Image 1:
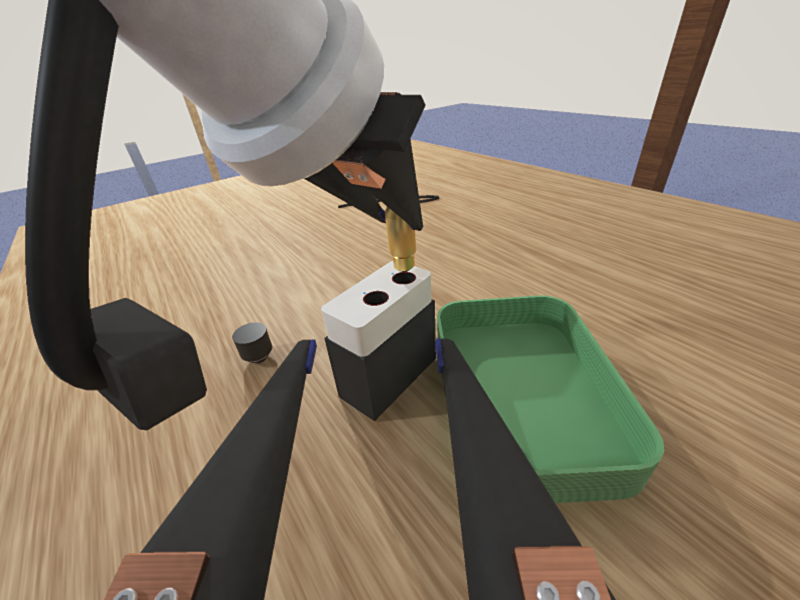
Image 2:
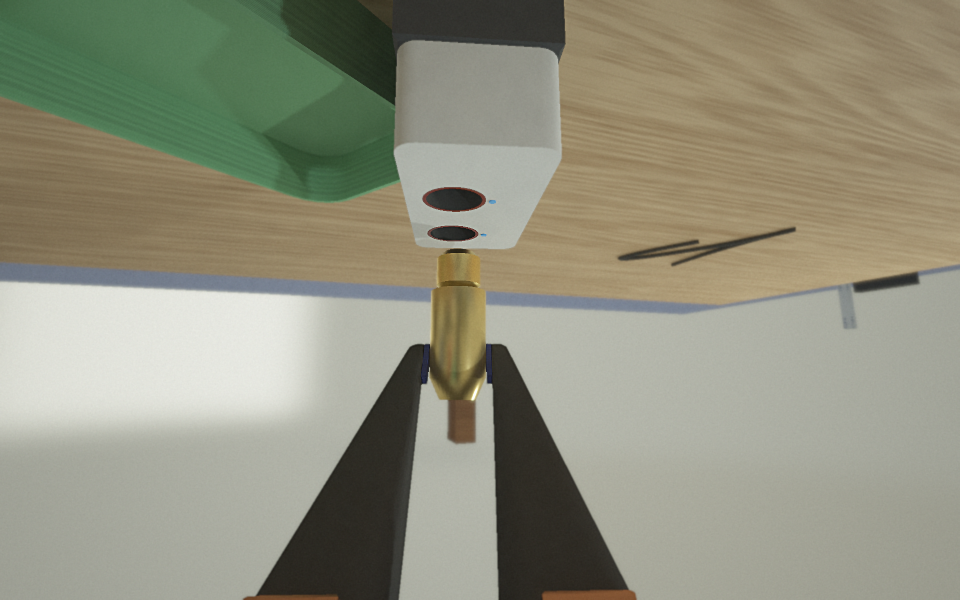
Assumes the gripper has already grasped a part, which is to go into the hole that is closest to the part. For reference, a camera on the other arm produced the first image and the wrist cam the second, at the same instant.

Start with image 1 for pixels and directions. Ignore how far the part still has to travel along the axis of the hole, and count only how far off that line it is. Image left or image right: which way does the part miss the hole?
Image right
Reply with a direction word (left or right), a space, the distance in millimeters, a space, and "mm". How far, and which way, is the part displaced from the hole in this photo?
right 0.9 mm
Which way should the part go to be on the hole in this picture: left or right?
left
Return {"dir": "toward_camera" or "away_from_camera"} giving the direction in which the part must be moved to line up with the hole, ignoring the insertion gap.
{"dir": "toward_camera"}
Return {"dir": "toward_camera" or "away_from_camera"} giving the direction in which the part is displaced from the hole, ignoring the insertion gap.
{"dir": "away_from_camera"}
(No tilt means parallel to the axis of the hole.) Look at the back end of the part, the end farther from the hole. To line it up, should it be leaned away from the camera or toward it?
Away
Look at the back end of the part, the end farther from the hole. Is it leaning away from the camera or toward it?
Toward it
